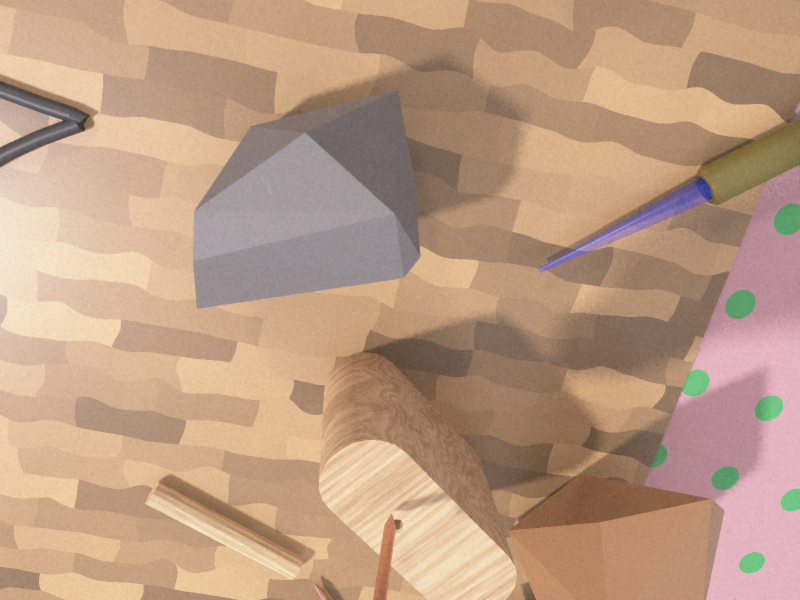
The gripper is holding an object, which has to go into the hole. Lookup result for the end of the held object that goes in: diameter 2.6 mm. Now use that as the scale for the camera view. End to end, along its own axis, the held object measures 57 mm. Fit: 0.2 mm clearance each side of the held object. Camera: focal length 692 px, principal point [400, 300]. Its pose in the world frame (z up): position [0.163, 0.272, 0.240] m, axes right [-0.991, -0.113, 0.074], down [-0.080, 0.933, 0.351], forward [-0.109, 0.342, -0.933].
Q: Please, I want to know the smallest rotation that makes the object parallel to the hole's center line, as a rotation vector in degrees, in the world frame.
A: [3, -9, 0]
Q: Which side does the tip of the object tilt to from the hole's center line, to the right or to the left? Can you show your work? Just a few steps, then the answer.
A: Tip at [391, 514]
20 mm back along its center line: [382, 581]
If it were straight, that would be at [397, 578]
The difference has a component of 15.9 px to the left
At about 5.02 px/mm, that's 15.9 / 5.02 = 3.2 mm
Its tail end leans asin(3.2 / 20) = 9° that way, so its tip points to the right
Answer: Right
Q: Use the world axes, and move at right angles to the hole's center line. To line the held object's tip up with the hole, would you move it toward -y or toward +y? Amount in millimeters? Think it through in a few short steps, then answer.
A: Move to the right ≈ 1.0 mm, along [-0.98, -0.19, 0.00]
Move away from the viewer ≈ 4.4 mm, along [-0.19, 0.98, 0.00]
y: 1.0 × -0.19 + 4.4 × 0.98 = 4.1 mm
Answer: +y, 4.1 mm
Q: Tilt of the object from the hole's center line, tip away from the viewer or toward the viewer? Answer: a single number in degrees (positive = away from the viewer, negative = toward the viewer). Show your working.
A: If it were straight, the object would be seen about 38° from end-on
It's seen about 40° from end-on
Its tail end leans 40 - 38 = 2° away from the viewer, so its tip points toward the viewer
Answer: -2
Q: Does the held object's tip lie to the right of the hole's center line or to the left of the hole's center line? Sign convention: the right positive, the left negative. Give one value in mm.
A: -1.0
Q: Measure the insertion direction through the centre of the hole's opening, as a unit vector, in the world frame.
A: [0.00, 0.00, -1.00]
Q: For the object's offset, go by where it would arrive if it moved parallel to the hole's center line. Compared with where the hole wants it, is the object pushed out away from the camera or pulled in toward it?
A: Pulled in
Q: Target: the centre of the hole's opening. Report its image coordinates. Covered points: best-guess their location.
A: [397, 526]
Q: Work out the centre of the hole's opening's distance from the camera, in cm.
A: 16.8 cm
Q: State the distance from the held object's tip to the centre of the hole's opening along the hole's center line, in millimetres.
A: 1.4 mm
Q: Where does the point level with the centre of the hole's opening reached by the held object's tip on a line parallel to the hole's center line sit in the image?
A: [391, 510]
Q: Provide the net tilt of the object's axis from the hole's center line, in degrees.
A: 9°
